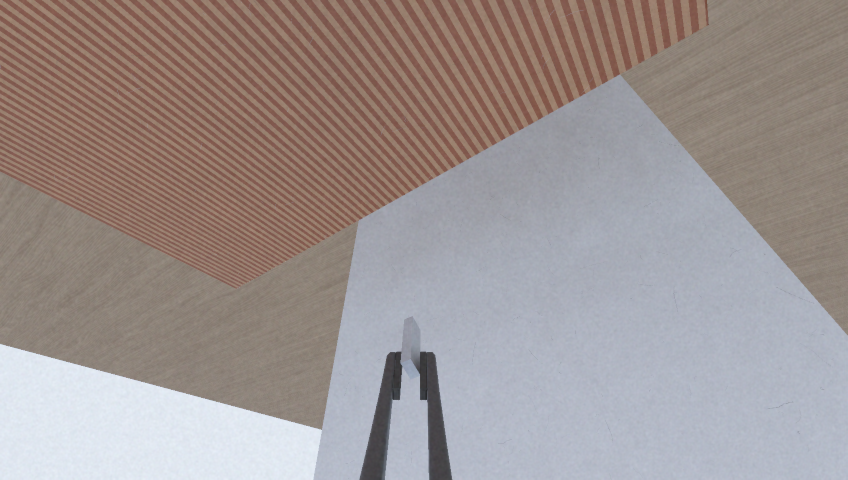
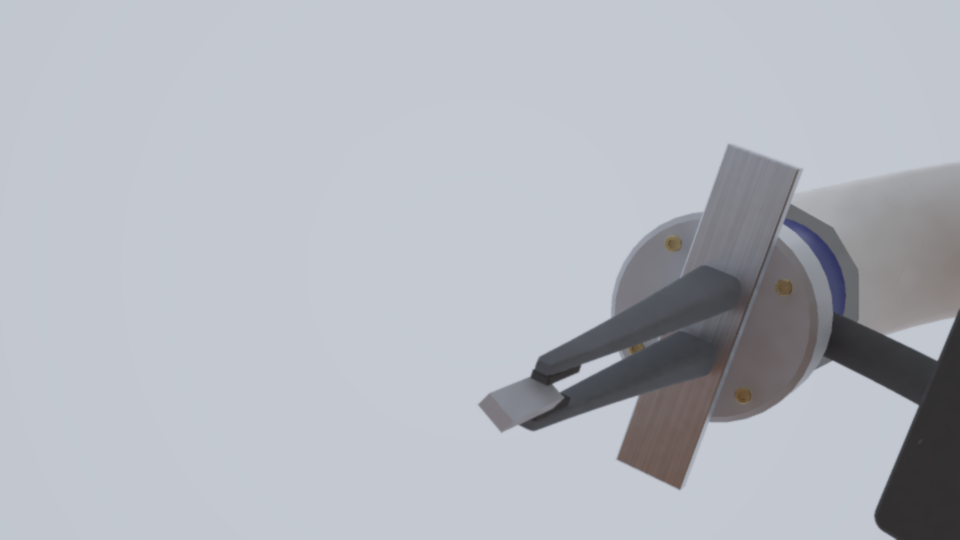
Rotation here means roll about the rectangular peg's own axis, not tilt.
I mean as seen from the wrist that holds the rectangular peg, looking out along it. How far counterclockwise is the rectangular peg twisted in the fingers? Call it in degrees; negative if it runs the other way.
26
